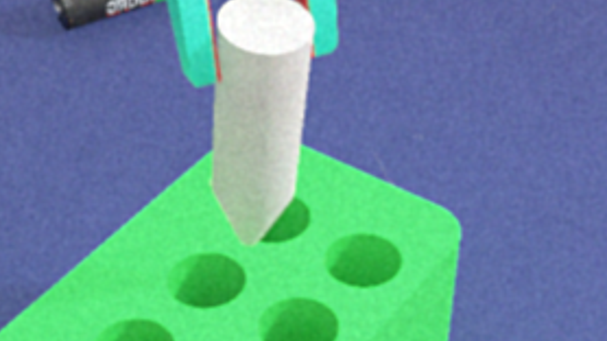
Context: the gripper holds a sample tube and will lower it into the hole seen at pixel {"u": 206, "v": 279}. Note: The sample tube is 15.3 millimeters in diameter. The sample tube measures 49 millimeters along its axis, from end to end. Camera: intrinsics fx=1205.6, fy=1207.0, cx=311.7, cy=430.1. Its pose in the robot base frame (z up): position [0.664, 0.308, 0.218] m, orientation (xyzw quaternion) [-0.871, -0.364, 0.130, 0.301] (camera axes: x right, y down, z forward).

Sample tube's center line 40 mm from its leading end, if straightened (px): (237, 59)
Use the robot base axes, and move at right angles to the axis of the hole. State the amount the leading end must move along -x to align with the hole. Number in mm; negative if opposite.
5.7
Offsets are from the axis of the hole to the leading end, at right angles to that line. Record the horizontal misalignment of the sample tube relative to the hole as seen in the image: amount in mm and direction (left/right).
8.8 mm right
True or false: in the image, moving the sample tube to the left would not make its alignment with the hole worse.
True
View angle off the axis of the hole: 46°
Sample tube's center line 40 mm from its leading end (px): (262, 67)
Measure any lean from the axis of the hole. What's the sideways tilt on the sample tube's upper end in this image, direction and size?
Right, 6°
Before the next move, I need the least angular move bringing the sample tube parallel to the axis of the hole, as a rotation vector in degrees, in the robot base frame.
[2, -6, 0]
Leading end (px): (248, 238)
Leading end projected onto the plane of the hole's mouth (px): (251, 277)
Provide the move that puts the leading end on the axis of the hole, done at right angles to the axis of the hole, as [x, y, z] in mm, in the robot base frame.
[-5.7, -6.7, 0.0]
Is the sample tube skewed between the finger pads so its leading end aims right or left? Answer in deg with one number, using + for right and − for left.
-5
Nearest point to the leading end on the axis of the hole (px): (202, 241)
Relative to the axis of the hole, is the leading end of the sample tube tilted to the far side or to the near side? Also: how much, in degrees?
Far side, 3°
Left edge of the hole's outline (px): (166, 283)
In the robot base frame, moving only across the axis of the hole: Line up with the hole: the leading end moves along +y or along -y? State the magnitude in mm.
-y, 6.7 mm
